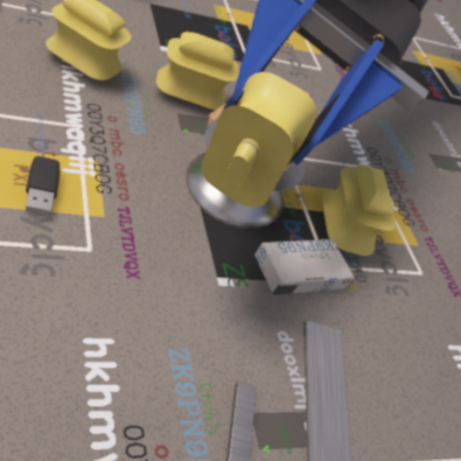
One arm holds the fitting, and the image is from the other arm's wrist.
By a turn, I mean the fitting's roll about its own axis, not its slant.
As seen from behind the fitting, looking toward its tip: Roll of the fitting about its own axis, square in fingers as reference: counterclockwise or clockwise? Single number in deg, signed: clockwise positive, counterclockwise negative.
+11
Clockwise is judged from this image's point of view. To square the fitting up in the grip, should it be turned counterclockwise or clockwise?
Clockwise
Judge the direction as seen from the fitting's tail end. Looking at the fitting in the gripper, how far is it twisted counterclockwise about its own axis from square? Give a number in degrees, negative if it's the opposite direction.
-11
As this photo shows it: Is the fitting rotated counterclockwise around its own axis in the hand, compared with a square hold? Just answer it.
Yes
